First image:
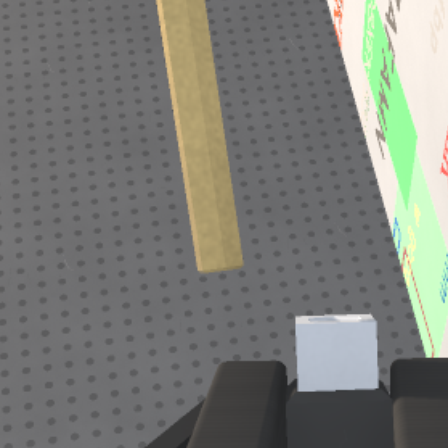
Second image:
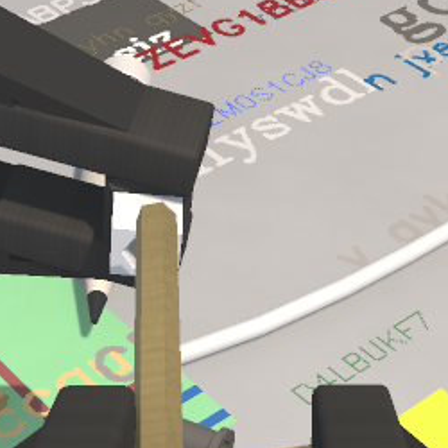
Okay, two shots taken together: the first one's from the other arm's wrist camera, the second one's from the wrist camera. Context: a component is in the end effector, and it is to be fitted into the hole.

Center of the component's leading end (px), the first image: (221, 270)
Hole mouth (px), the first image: (334, 318)
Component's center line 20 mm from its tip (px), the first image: (195, 99)
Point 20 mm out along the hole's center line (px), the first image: (328, 148)
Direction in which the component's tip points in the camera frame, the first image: [0.13, 0.98, 0.15]
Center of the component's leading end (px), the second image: (156, 216)
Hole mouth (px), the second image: (145, 254)
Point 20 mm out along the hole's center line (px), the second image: (141, 355)
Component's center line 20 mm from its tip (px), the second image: (157, 314)
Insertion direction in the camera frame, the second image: [-0.03, -0.80, 0.60]
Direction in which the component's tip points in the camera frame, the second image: [-0.06, -0.74, 0.67]
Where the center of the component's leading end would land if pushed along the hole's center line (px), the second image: (157, 186)
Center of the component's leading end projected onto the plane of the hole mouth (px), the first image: (223, 322)
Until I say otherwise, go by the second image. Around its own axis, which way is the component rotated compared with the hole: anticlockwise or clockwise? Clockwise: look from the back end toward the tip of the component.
Anticlockwise
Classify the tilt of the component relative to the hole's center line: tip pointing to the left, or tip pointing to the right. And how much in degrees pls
1° left
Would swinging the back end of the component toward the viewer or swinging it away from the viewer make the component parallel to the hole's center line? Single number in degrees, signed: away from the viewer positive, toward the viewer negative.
+6
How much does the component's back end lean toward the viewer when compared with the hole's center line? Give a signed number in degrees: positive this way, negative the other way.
+6
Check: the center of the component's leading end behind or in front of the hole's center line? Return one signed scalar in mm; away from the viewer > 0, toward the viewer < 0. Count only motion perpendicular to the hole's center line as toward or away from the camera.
-13.3
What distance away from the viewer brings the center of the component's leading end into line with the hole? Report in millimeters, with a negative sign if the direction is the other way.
+13.3
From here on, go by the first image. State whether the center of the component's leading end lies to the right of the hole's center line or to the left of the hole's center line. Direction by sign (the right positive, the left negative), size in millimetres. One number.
-13.3
